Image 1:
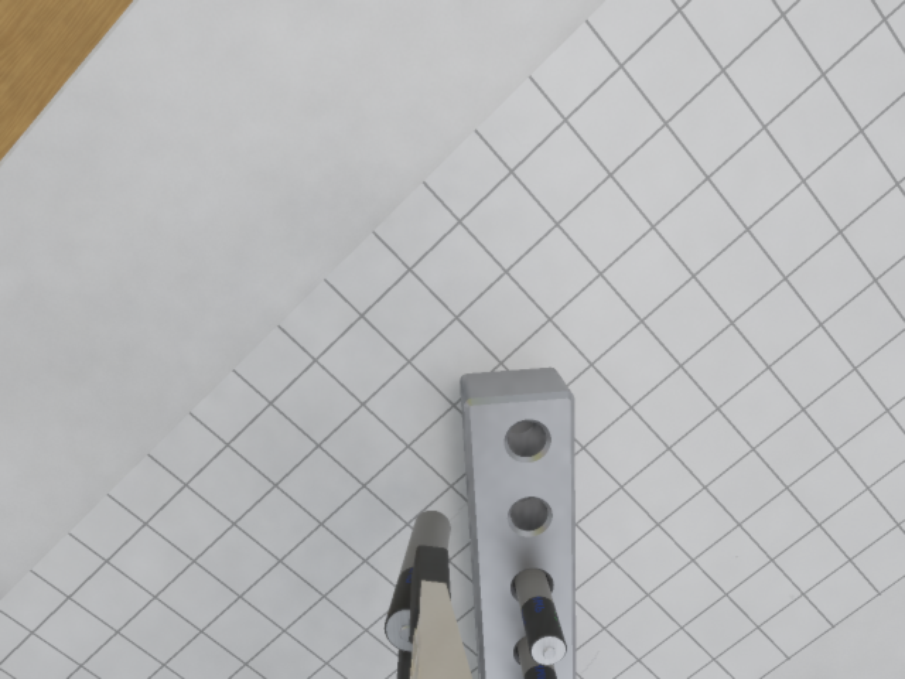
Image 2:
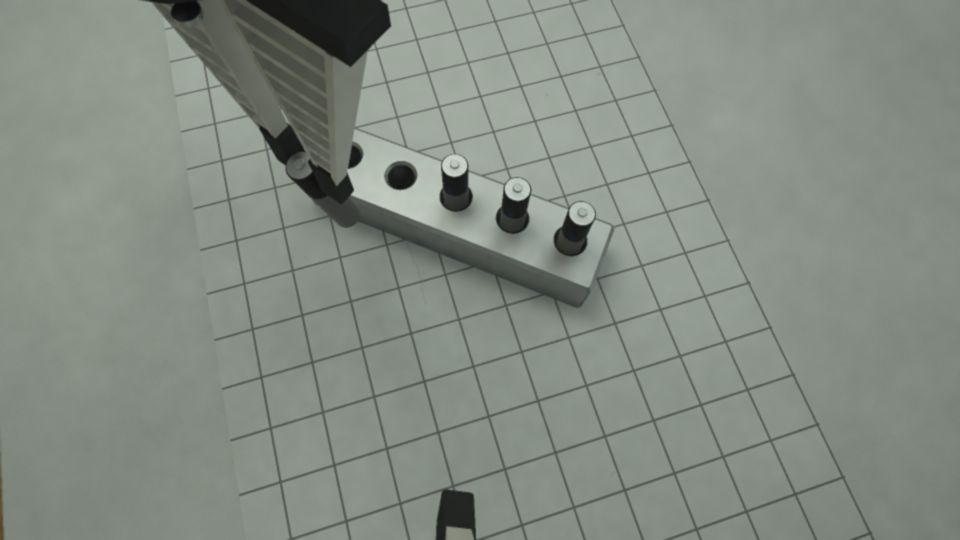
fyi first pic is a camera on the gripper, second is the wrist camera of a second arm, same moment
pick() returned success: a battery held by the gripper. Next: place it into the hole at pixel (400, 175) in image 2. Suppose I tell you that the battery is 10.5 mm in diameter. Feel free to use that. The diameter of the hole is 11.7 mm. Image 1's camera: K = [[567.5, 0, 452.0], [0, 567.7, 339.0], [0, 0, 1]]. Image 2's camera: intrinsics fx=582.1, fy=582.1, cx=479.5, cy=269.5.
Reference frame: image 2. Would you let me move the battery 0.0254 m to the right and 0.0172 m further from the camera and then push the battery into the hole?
Not yet. Tilt the battery's tail end 9 degrees to the right, pivoting on its tip. Then make that move, and push it straight in.
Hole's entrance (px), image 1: (530, 516)
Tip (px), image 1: (432, 526)
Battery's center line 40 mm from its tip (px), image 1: (411, 618)
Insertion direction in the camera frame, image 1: [-0.04, -0.27, 0.96]
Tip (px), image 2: (347, 215)
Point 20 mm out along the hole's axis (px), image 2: (395, 150)
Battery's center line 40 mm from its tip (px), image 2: (305, 170)
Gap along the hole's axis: 0.0122 m
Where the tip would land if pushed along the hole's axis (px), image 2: (353, 228)
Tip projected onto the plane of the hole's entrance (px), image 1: (432, 503)
